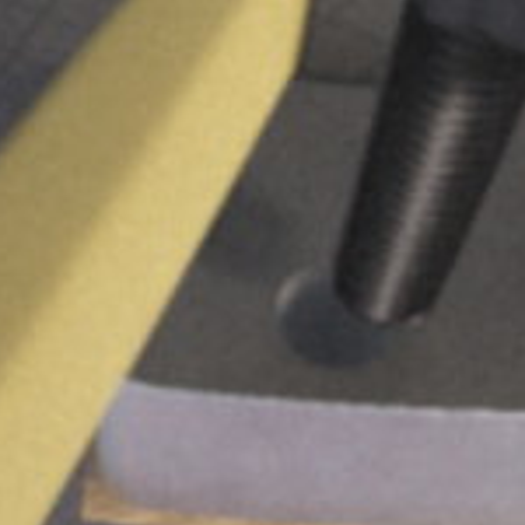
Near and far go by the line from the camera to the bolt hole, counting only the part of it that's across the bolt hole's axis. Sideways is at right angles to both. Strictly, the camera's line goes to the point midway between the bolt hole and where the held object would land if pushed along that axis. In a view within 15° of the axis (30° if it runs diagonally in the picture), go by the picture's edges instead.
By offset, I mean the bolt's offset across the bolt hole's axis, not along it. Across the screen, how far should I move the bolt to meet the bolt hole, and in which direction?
5 mm to the left
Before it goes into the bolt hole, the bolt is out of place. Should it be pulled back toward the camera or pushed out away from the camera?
Pulled back
